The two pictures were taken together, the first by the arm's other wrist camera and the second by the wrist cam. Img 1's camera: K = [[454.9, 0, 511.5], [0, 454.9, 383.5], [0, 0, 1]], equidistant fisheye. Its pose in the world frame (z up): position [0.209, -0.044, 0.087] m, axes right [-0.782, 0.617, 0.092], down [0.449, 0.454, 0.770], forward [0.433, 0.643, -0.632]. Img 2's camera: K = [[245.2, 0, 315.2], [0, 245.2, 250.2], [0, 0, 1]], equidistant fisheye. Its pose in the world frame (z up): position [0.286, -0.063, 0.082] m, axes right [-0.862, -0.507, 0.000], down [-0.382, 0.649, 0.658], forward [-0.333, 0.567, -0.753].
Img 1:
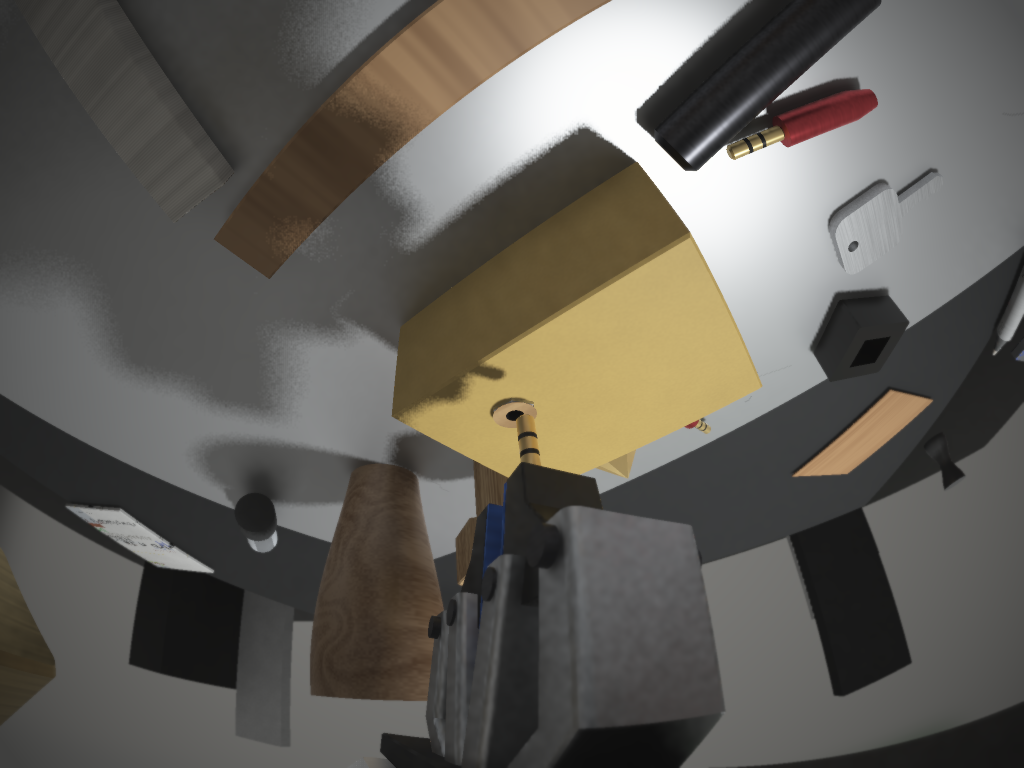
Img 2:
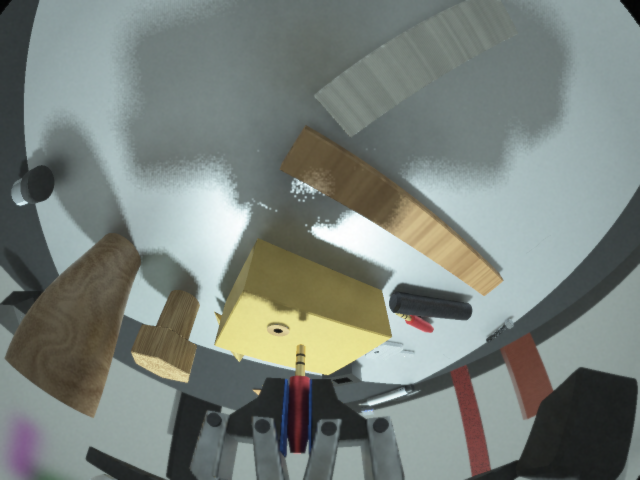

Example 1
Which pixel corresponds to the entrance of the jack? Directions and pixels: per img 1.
(515, 415)

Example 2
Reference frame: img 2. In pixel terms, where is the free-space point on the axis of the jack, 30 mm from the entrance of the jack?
(271, 399)

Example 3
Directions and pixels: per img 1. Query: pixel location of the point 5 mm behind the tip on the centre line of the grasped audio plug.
(527, 440)

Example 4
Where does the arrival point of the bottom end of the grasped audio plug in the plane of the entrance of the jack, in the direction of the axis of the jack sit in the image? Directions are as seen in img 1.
(520, 384)

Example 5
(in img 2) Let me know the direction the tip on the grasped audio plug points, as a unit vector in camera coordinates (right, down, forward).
[0.00, -0.66, 0.75]

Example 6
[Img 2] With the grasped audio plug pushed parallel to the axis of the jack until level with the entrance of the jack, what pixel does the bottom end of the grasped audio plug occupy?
(301, 328)

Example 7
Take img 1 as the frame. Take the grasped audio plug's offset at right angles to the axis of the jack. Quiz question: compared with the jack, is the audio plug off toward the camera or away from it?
Toward it

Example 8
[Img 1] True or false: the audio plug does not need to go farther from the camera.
False

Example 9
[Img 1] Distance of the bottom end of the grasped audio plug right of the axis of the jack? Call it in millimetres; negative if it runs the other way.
1.9

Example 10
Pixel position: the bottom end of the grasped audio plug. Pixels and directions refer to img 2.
(301, 345)

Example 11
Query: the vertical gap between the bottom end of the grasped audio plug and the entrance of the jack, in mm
8.1

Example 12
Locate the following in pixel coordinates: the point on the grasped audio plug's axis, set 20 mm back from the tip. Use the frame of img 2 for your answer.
(299, 394)

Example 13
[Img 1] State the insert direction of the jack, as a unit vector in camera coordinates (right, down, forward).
[-0.09, -0.77, 0.63]

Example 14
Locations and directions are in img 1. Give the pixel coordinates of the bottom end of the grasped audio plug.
(524, 418)

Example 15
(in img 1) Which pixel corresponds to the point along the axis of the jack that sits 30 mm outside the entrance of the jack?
(530, 547)

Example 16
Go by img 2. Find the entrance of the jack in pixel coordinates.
(278, 330)

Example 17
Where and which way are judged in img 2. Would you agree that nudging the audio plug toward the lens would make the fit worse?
Yes

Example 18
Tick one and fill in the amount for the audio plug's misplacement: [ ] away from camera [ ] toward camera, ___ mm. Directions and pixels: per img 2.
Toward camera, 4.0 mm
